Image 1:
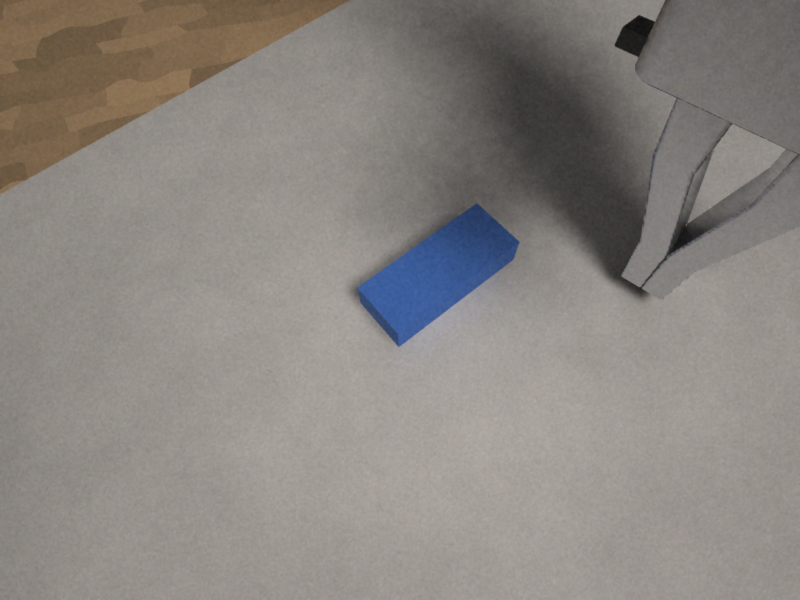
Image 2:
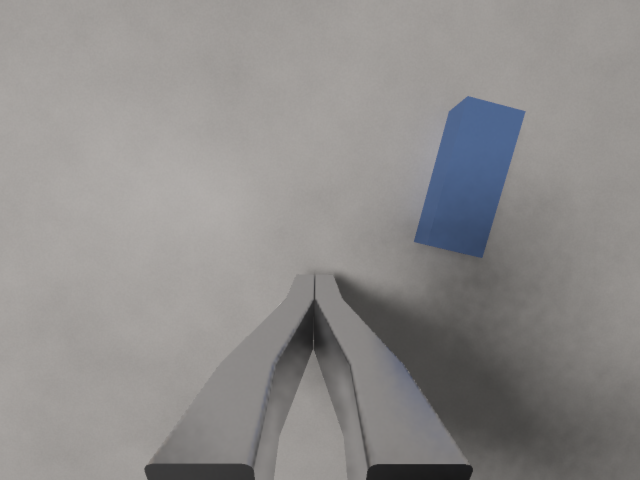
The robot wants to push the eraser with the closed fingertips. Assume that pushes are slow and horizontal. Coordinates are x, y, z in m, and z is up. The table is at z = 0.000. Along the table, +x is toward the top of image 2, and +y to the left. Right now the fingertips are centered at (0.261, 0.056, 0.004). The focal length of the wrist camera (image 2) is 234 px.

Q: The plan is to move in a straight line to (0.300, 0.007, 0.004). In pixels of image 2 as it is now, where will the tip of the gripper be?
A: (433, 205)

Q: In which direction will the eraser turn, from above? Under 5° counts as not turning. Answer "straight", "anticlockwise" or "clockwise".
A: anticlockwise
